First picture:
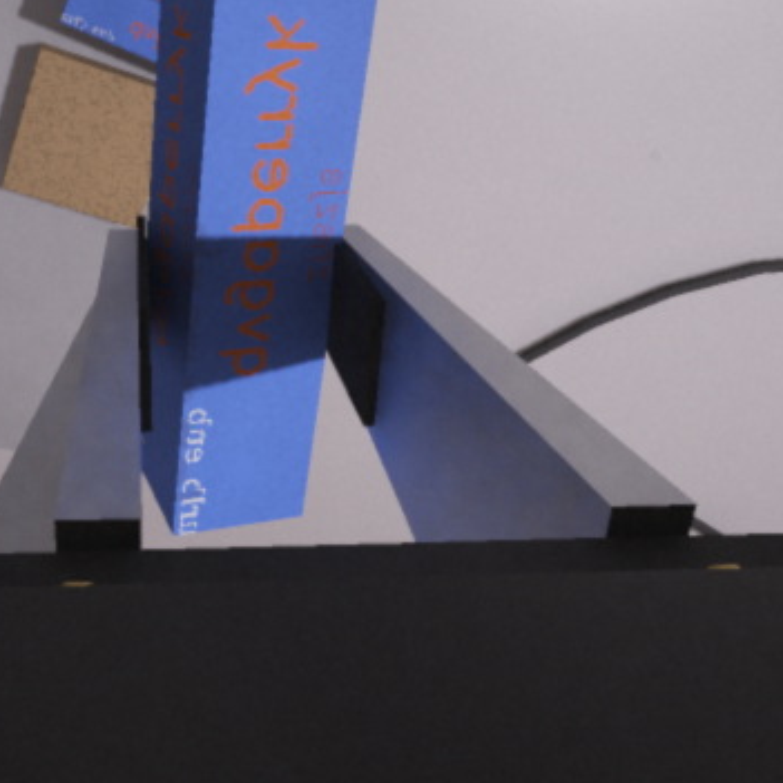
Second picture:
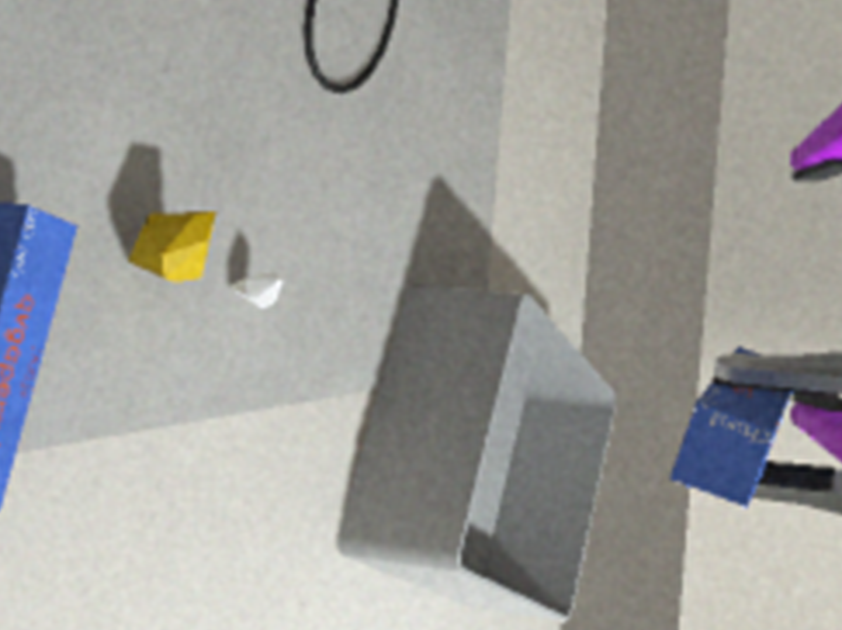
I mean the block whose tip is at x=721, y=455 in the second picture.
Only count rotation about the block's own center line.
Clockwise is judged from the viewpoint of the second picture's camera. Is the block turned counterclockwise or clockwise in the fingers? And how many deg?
clockwise, 15 degrees
